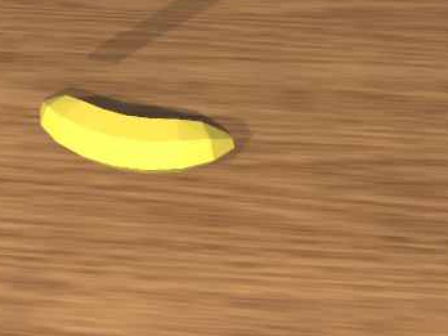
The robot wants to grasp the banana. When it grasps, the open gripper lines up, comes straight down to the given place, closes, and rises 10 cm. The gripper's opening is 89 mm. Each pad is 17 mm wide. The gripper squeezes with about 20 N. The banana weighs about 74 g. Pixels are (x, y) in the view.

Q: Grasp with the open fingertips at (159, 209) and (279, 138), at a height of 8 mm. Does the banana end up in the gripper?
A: No.
